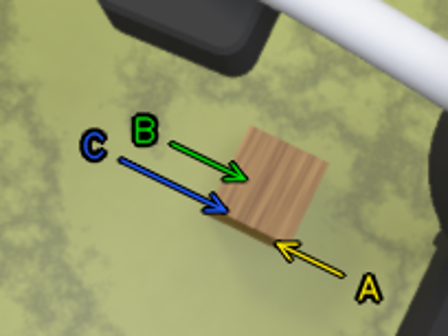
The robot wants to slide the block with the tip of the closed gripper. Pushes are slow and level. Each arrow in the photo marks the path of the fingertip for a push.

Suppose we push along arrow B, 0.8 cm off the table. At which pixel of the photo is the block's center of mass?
(266, 189)

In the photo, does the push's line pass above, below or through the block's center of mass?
Through it

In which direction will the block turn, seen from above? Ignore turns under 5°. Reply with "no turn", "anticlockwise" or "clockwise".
no turn
